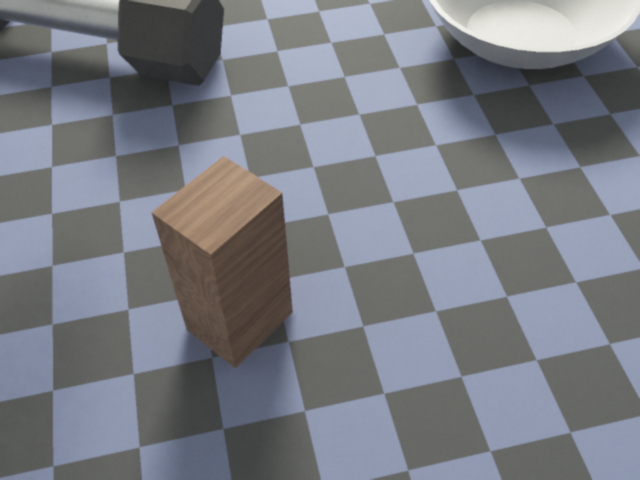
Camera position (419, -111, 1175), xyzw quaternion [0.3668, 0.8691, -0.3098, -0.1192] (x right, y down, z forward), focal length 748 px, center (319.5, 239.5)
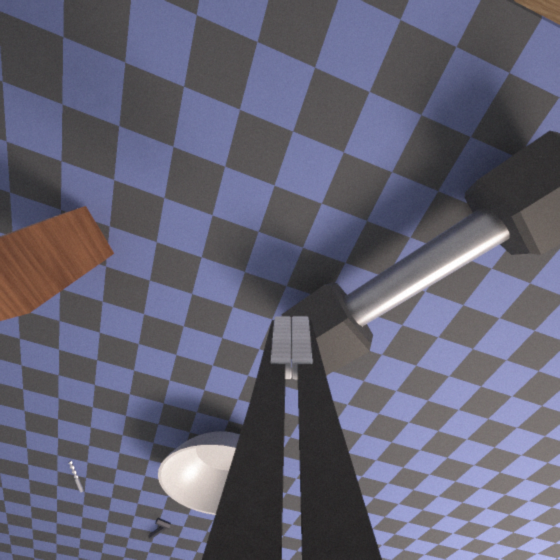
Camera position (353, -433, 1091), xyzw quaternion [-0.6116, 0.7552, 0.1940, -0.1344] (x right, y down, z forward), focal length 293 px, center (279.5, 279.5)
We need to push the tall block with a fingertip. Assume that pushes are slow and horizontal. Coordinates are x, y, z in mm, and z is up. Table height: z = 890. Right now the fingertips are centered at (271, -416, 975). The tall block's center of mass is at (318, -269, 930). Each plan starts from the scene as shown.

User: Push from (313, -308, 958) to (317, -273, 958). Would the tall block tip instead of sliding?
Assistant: Yes.

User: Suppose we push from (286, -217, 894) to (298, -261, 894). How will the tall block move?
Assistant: It slides, and turns counterclockwise by about 20° (seen from above).
